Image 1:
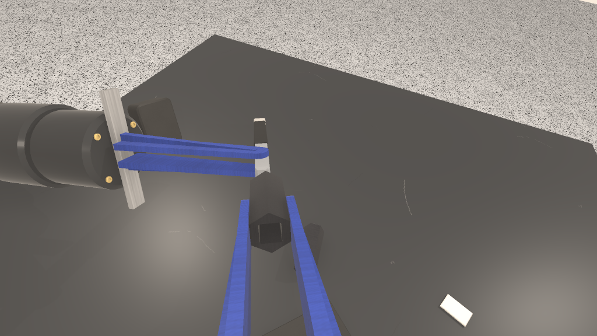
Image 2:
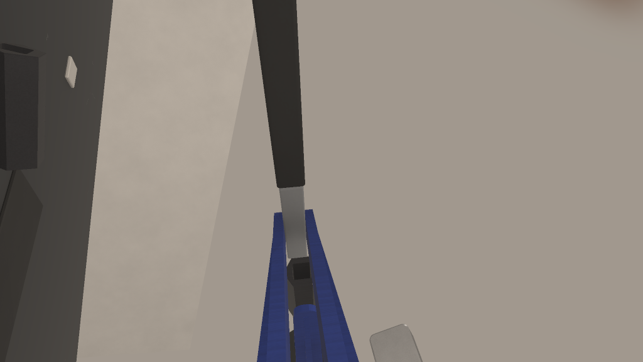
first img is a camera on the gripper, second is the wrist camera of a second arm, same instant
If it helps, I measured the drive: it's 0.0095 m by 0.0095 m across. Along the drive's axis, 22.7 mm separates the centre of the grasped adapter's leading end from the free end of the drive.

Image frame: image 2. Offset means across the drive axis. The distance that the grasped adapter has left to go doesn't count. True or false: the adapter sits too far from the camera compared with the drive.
True

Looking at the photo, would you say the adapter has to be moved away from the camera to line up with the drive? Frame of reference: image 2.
No

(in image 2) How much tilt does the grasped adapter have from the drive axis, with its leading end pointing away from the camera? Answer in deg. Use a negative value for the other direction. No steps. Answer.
0

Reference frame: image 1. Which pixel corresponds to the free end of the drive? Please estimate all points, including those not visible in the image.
(262,174)

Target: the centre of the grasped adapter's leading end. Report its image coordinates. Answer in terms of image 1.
(266,187)

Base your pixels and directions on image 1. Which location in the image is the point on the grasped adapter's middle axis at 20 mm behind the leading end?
(268,203)

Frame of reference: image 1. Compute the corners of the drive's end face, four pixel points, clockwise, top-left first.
(256,169), (268,168), (269,179), (257,180)

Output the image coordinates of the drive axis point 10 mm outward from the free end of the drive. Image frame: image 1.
(263,180)

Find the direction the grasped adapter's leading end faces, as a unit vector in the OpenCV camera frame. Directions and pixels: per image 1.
[-0.12, -0.37, 0.92]

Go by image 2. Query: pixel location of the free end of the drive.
(297,251)

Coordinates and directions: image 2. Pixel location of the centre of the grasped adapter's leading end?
(301,270)

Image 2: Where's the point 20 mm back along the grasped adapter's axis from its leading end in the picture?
(303,288)

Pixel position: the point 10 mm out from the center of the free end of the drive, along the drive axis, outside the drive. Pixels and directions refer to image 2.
(298,261)

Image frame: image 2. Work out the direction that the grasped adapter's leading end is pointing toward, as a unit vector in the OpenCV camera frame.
[0.00, -0.69, -0.72]

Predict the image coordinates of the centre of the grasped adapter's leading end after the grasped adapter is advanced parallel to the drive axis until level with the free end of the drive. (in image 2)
(299,247)

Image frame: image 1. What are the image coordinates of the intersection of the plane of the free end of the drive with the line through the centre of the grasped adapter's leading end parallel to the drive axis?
(265,172)
